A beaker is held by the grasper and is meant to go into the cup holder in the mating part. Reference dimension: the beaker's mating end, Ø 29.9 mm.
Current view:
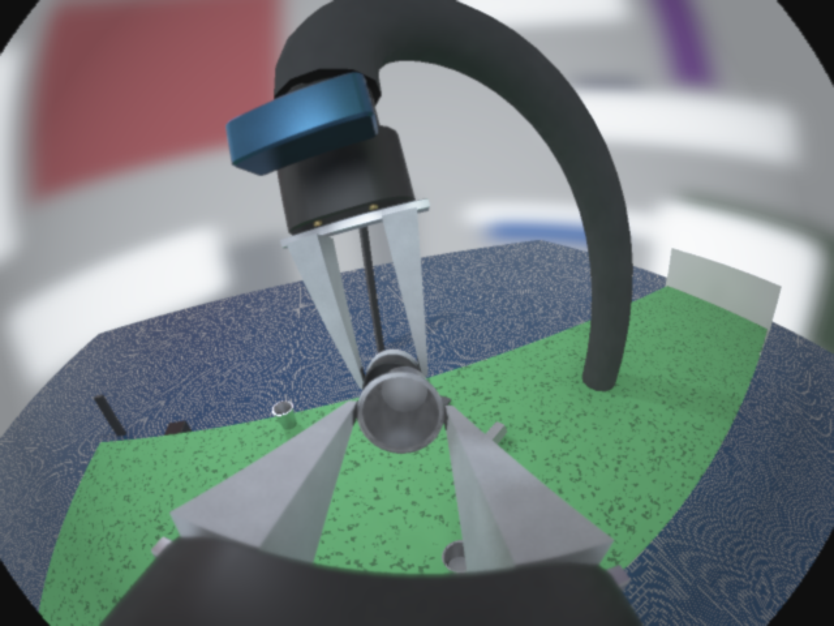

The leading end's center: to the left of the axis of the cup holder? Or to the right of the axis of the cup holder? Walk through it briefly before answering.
Leading end at x=404, y=390, cup holder at x=390, y=388
Gap along the axis ≈ 3.4 mm
Pushed straight in, it lands at x=404, y=388
Its miss has a component of 13.6 px to the right
Scale that way ≈ 1.61 px/mm
Offset = 13.6 / 1.61 = 8.4 mm
Answer: right
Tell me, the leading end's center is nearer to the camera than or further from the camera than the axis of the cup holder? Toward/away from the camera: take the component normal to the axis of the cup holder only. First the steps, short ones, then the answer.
Leading end at x=404, y=390, cup holder at x=390, y=388
Gap along the axis ≈ 3.4 mm
Pushed straight in, it lands at x=404, y=388
Its miss has a component of 3.4 px nearer to the camera
Scale that way ≈ 1.49 px/mm
Offset = 3.4 / 1.49 = 2.3 mm
Answer: nearer
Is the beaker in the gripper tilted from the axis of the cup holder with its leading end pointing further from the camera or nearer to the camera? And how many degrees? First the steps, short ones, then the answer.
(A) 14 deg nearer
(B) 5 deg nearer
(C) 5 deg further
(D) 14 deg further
If it were straight, the beaker would be seen about 21° from end-on
It's seen about 16° from end-on
Its rear end leans 21 - 16 = 5° nearer to the camera, so its leading end points further from the camera
Answer: C
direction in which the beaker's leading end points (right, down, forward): [0.03, 0.00, 1.00]
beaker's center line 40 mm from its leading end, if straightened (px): x=399, y=419
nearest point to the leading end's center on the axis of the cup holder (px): x=390, y=390
